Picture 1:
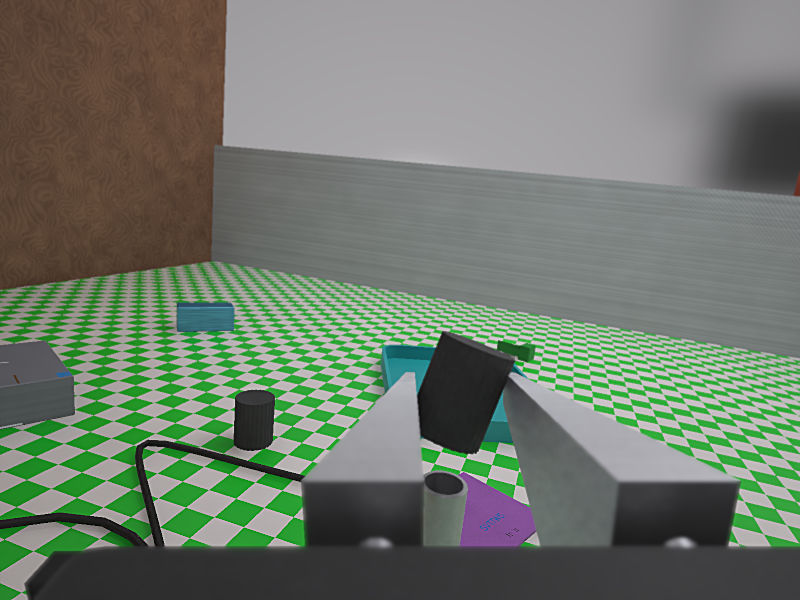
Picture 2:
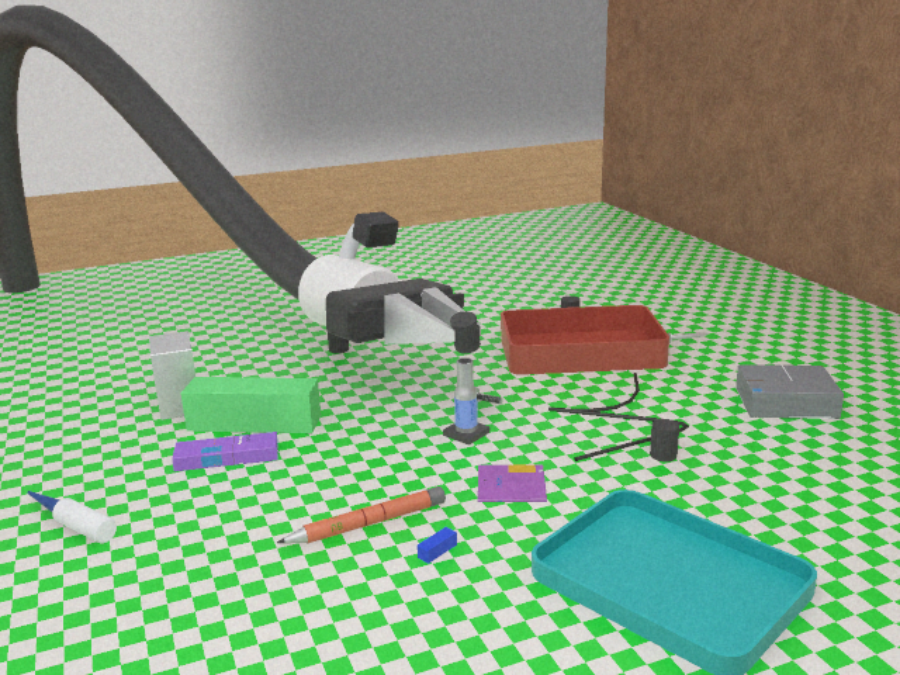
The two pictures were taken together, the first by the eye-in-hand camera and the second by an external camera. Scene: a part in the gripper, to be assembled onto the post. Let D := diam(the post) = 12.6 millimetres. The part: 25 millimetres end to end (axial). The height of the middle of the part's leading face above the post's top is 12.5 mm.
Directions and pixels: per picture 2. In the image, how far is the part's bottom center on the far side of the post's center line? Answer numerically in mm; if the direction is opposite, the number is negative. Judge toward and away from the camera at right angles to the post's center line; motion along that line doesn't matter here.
0

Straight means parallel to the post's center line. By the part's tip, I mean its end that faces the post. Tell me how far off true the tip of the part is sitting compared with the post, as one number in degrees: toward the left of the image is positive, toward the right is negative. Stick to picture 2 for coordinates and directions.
-6°

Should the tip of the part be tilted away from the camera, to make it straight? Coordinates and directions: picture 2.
No

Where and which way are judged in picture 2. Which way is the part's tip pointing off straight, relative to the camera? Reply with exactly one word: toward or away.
away
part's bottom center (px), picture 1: x=442, y=435
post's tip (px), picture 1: x=443, y=483
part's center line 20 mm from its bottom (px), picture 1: x=471, y=363
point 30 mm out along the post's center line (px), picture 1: x=458, y=373
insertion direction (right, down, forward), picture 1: [-0.11, 0.97, 0.21]
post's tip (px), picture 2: x=464, y=360
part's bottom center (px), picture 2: x=467, y=345
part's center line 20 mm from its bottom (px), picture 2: x=464, y=324
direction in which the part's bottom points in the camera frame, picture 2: [0.14, 0.78, 0.61]
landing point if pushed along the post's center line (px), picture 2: x=468, y=360
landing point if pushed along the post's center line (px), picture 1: x=436, y=479
